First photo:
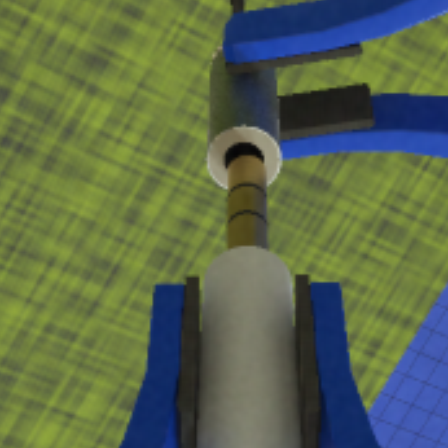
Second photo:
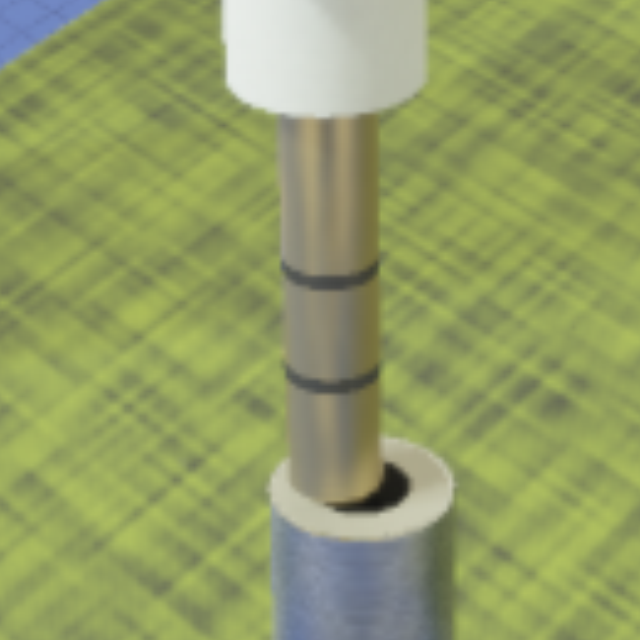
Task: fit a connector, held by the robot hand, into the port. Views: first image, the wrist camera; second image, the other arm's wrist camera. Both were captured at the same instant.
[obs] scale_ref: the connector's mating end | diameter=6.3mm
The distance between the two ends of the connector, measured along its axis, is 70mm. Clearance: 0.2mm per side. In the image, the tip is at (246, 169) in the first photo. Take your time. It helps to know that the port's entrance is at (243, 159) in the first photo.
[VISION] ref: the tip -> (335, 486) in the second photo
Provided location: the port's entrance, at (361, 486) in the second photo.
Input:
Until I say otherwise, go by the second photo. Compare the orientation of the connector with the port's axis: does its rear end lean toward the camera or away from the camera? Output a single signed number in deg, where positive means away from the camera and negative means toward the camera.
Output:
0
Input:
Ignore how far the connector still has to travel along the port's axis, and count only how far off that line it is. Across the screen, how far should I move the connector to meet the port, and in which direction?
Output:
1.7 mm to the right
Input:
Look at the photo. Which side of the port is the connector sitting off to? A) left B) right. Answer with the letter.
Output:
A
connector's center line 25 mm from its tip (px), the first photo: (247, 262)
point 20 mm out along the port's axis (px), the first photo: (244, 231)
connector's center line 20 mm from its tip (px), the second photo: (329, 217)
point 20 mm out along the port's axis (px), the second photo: (357, 218)
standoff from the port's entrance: 0.1 mm
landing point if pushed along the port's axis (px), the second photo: (335, 488)
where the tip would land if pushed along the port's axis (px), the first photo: (246, 168)
